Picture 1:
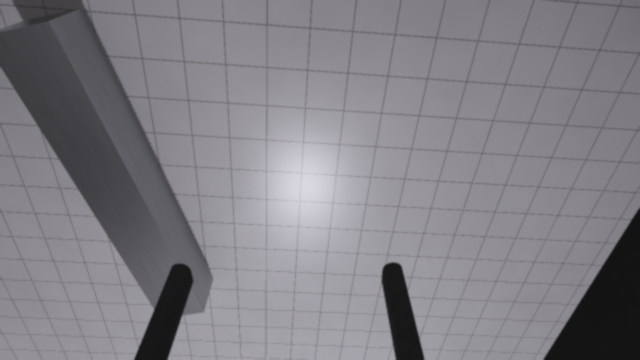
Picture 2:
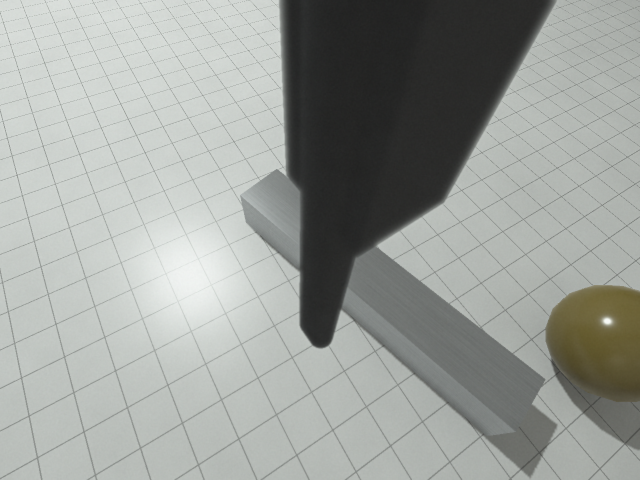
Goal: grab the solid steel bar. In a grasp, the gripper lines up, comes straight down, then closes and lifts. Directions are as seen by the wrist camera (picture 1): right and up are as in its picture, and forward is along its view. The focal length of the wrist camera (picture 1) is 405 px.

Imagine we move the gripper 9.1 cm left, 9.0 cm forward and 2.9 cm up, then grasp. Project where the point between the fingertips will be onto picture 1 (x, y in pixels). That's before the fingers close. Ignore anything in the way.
[138, 186]

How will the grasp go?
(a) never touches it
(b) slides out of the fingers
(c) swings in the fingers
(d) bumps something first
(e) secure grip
e

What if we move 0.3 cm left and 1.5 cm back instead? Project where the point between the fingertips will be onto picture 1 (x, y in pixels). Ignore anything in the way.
[272, 285]

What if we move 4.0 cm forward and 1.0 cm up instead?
[294, 231]
